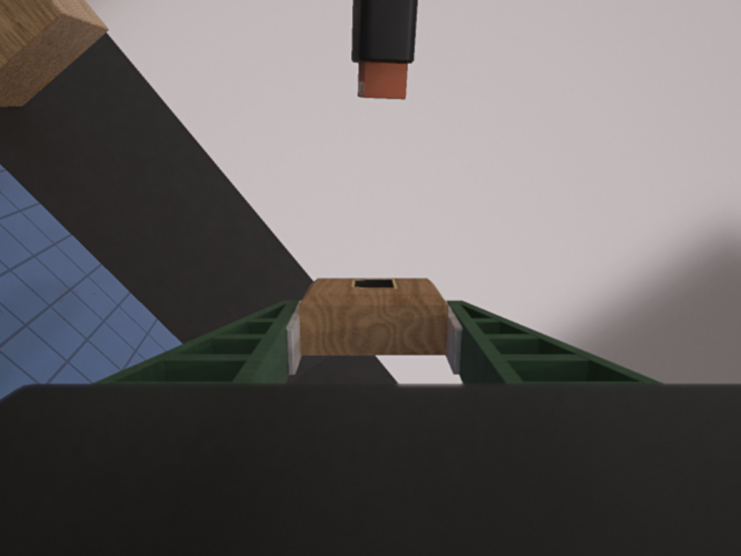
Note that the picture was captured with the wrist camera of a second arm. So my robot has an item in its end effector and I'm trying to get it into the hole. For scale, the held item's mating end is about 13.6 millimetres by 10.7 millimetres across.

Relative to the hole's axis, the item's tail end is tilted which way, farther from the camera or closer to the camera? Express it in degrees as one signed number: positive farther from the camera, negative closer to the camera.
-10
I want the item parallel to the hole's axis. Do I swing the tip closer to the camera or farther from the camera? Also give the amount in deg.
10° closer
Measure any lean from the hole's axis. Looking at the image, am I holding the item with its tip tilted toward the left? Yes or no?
Yes
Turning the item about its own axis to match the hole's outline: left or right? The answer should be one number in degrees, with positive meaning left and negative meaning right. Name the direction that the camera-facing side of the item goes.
12
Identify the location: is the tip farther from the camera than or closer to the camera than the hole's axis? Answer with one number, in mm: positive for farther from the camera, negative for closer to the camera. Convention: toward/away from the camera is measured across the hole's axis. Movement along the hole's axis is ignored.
2.0
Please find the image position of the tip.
[380, 98]
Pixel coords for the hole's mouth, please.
[374, 283]
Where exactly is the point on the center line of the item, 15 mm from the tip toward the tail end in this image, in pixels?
[382, 36]
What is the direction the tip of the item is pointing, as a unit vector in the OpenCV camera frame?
[-0.04, 0.92, 0.39]
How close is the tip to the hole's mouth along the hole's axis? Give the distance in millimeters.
50.7 mm
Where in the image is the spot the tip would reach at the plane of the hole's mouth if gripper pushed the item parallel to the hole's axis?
[379, 282]
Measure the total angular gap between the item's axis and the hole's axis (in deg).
10
